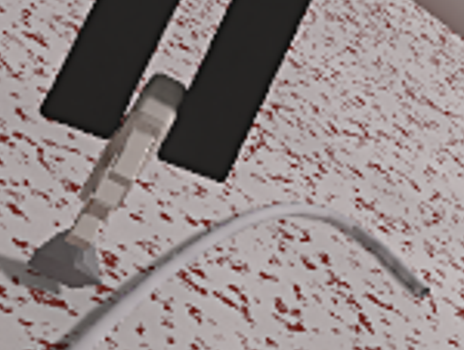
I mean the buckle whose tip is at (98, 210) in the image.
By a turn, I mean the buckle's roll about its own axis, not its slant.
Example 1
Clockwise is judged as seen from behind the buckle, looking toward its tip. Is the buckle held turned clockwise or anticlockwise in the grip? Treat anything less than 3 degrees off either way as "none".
Anticlockwise
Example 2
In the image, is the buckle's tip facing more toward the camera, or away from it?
Toward
